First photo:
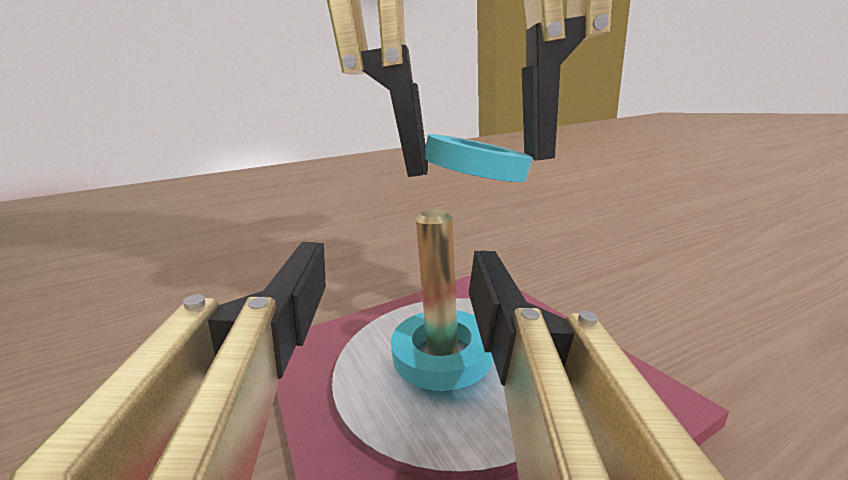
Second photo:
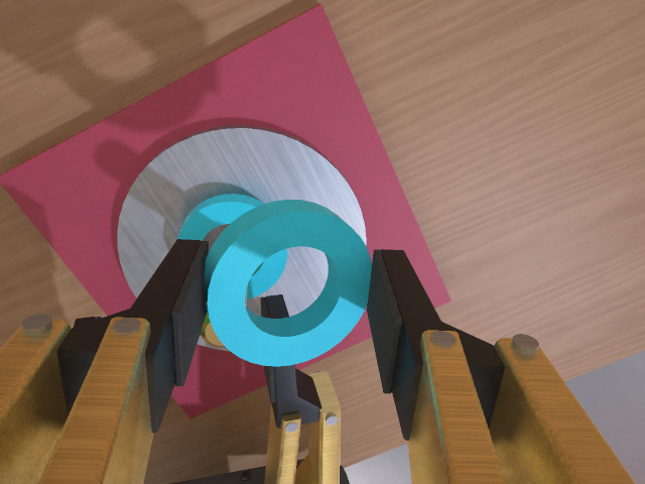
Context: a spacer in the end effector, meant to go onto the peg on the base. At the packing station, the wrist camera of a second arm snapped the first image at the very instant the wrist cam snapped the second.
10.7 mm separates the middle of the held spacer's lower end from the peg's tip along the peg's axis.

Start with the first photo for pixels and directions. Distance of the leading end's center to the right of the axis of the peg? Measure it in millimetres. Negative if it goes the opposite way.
16.2
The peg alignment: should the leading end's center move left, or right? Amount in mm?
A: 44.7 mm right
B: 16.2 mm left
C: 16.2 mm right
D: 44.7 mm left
B
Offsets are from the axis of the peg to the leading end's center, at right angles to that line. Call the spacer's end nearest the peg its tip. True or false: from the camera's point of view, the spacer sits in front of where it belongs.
False
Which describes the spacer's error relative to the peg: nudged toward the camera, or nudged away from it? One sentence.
It's nudged away from the camera.
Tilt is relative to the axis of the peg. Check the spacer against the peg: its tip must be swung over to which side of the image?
Right
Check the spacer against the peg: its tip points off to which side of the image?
Left
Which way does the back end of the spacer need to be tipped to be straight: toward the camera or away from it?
The back end needs to be tipped toward the camera.
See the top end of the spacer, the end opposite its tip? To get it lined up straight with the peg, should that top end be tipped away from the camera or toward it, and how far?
Toward the camera, 2 degrees.
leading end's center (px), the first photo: [474, 168]
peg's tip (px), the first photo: [433, 212]
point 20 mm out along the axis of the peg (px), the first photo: [430, 157]
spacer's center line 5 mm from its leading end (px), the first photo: [477, 155]
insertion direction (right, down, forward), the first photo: [0.07, 0.92, 0.37]
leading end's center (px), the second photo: [283, 276]
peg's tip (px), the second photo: [221, 332]
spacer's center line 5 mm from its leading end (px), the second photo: [289, 285]
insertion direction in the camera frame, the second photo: [-0.09, -0.42, 0.90]
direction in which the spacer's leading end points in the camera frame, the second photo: [-0.35, -0.38, 0.85]
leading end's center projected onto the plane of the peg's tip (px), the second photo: [282, 258]
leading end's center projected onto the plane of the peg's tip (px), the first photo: [474, 193]
